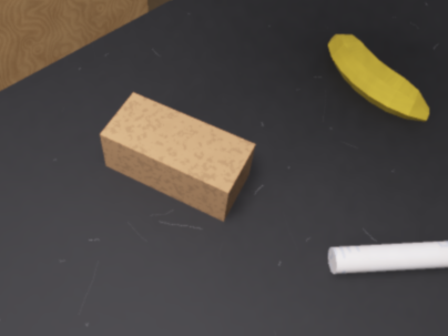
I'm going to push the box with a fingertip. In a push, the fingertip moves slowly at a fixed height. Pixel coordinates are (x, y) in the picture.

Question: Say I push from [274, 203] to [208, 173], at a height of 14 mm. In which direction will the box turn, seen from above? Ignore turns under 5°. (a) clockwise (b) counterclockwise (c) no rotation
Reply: c

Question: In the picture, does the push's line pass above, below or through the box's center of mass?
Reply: Through it

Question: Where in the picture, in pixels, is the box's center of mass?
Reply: [177, 155]

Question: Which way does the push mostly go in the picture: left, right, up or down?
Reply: left
